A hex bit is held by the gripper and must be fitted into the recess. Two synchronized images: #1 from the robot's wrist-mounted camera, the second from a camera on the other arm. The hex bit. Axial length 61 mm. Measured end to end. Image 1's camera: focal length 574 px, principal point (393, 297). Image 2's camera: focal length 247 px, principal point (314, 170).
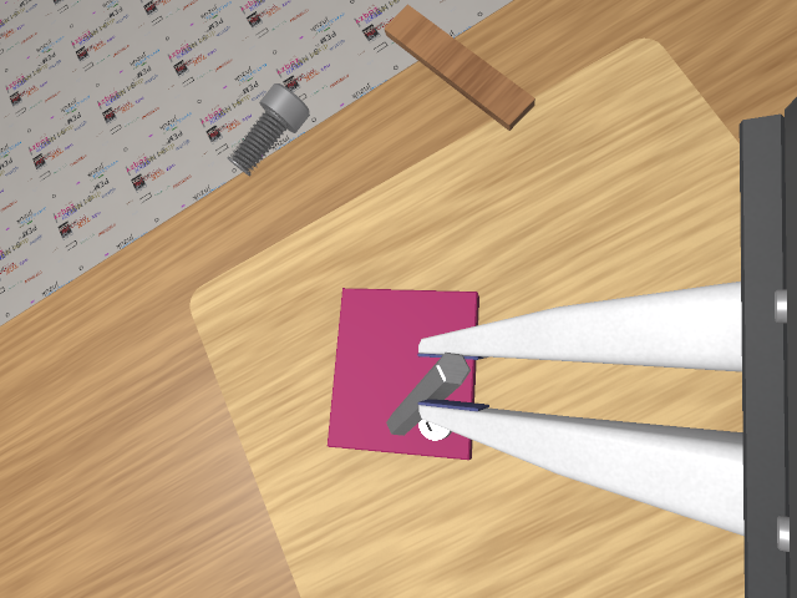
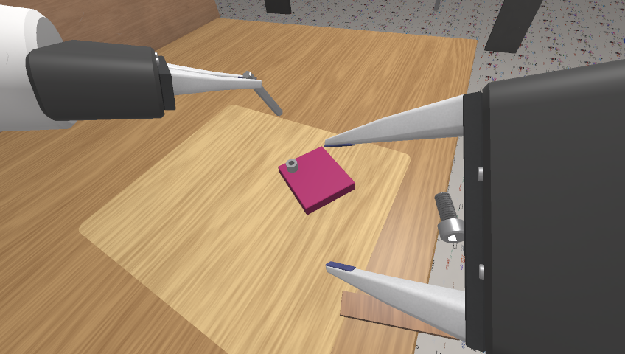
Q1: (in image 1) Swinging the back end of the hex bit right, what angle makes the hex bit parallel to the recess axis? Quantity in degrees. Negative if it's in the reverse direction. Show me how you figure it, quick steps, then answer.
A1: Tip at (398, 424)
50 mm back along its center line: (440, 381)
If it were straight, that would be at (352, 423)
The difference has a component of 83.8 px right
At about 4.21 px/mm, that's 83.8 / 4.21 = 19.9 mm
Its back end leans asin(19.9 / 50) = 23° that way, so its tip points left
So: -23

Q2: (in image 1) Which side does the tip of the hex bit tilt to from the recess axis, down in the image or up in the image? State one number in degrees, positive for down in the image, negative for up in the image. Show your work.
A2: Tip at (398, 424)
50 mm back along its center line: (440, 381)
If it were straight, that would be at (352, 423)
The difference has a component of 42.5 px up in the image
At about 4.38 px/mm, that's 42.5 / 4.38 = 9.7 mm
Its back end leans asin(9.7 / 50) = 11° that way, so its tip points down in the image
So: +11

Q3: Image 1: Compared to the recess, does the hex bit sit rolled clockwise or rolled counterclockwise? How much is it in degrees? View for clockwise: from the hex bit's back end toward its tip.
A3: 0°

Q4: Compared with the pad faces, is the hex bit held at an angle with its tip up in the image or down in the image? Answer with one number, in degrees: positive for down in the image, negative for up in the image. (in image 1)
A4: +23

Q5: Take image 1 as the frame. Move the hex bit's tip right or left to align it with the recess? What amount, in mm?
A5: 0.4 mm right

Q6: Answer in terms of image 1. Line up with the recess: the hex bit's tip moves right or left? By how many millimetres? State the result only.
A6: 0.4 mm right

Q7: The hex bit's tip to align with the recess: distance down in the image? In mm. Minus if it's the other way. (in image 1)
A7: -0.5
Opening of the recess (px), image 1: (434, 423)
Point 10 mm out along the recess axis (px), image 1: (431, 423)
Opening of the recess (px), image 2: (291, 163)
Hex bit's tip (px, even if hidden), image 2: (279, 113)
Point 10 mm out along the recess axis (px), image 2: (290, 157)
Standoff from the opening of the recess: 73.5 mm
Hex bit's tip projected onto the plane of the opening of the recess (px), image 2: (291, 162)
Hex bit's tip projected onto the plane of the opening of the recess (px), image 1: (433, 424)
